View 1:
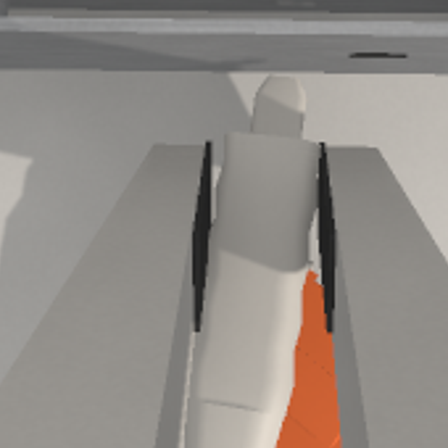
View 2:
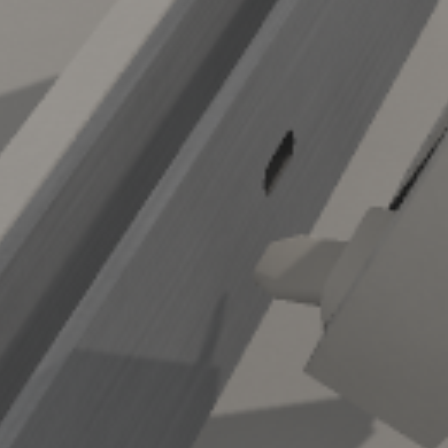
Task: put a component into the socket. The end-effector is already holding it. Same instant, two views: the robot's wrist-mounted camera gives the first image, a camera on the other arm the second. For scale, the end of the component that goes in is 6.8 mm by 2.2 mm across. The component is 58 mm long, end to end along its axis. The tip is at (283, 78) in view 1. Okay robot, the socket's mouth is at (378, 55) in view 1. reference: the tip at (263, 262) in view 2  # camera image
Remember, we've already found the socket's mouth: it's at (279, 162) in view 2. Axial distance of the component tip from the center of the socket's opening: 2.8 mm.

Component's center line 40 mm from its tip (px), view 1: (236, 398)
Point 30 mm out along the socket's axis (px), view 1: (382, 293)
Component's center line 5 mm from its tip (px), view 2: (315, 271)
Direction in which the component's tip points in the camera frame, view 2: [-0.88, -0.17, 0.44]
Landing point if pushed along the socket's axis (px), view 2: (232, 257)
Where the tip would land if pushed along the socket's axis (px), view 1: (284, 57)

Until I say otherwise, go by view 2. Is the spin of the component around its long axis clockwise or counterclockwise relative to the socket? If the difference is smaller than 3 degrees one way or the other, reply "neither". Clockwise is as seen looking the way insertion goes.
Counterclockwise

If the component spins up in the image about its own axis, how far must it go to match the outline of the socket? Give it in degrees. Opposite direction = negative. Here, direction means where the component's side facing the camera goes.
+10

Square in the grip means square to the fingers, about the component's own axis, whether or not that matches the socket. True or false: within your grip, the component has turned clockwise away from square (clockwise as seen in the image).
False

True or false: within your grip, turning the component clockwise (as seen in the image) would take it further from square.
False

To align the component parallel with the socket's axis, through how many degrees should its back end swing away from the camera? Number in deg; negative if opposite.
+10

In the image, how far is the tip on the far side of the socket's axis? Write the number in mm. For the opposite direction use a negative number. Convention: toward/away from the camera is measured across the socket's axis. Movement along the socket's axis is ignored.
-9

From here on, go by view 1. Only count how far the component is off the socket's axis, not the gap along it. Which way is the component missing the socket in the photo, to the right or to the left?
It's missing it to the left.

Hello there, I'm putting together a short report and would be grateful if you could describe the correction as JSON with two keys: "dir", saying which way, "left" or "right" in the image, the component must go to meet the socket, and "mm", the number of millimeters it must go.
{"dir": "right", "mm": 12}
